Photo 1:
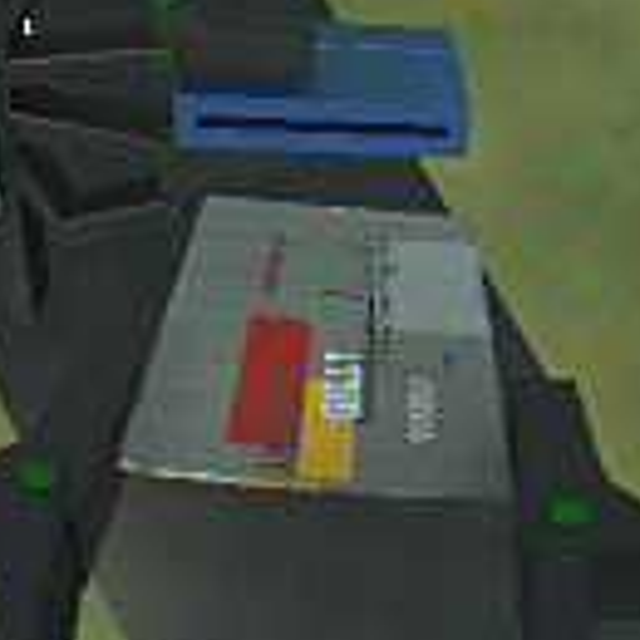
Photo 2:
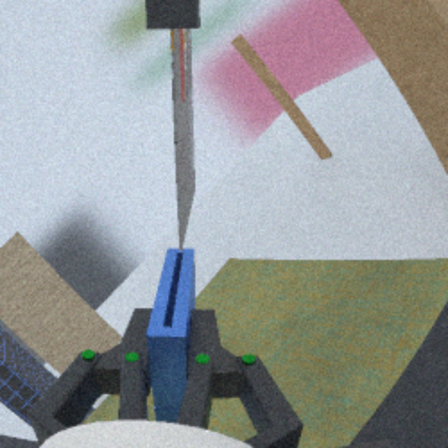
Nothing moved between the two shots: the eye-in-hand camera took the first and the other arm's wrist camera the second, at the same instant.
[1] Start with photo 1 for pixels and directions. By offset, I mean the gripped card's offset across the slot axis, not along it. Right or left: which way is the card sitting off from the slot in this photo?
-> right
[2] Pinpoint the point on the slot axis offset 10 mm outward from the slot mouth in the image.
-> [321, 145]
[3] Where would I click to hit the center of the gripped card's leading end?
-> [339, 208]
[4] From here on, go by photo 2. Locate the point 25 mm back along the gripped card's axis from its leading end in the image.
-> [186, 150]
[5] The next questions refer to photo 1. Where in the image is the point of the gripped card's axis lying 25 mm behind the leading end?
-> [334, 269]
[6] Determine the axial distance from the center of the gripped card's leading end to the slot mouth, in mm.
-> 28
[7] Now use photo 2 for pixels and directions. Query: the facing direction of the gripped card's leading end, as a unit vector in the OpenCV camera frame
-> [0.02, 0.94, 0.33]
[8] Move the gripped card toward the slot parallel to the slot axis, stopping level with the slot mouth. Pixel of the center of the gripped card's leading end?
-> [189, 279]
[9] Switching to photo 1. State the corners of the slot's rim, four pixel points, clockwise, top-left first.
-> [196, 115], [448, 125], [447, 137], [196, 127]
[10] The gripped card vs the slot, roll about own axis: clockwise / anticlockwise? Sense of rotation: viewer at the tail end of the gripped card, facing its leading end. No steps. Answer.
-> clockwise
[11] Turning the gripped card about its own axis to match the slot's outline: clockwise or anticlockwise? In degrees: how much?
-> 1.8° anticlockwise
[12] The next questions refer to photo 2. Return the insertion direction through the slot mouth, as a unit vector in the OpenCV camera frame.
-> [0.00, 0.96, 0.28]
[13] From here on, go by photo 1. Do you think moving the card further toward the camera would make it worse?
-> No
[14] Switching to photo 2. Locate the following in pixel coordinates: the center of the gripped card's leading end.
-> [188, 215]
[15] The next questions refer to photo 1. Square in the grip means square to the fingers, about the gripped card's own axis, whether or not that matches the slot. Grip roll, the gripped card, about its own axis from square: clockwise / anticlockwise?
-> clockwise
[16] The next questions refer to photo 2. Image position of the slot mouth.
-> [174, 284]
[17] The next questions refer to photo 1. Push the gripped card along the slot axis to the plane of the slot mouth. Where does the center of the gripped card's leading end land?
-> [339, 151]
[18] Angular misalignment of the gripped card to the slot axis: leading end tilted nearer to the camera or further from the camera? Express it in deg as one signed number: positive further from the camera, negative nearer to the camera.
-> 1.2
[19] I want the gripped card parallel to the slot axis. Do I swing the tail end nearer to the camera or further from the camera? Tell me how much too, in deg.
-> 1.2° further
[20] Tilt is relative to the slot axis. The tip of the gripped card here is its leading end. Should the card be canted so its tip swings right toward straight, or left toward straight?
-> Left
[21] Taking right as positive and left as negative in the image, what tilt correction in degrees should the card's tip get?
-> -2.7°
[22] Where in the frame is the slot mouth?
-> [322, 126]
